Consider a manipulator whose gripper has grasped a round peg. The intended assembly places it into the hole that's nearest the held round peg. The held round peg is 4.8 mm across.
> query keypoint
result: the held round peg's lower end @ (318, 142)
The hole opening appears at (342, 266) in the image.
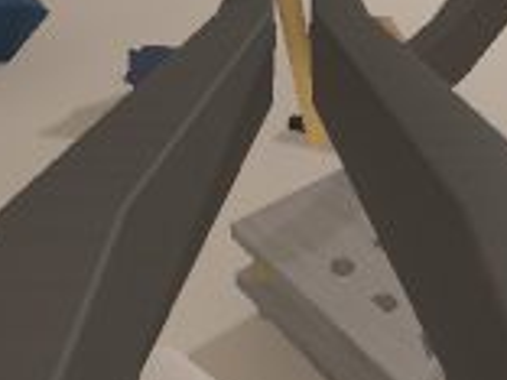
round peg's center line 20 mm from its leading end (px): (302, 65)
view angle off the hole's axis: 48°
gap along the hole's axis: 34 mm
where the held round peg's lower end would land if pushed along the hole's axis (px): (325, 267)
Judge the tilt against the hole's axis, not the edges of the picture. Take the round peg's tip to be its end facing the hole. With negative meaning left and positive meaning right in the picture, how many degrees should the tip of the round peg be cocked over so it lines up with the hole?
-7°
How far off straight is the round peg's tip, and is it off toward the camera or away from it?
5°, away from the camera
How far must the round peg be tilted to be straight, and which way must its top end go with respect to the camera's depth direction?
5 degrees, top end away from the camera
